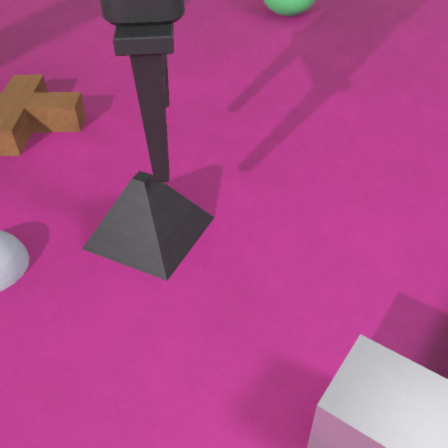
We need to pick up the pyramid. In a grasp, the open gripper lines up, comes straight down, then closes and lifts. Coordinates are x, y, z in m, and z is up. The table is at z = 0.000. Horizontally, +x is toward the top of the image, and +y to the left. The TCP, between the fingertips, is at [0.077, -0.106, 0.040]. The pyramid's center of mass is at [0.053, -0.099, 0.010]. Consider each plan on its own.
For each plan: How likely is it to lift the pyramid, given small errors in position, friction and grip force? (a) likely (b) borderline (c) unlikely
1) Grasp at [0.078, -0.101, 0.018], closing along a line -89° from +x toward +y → c
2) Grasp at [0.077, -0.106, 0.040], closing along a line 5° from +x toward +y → c
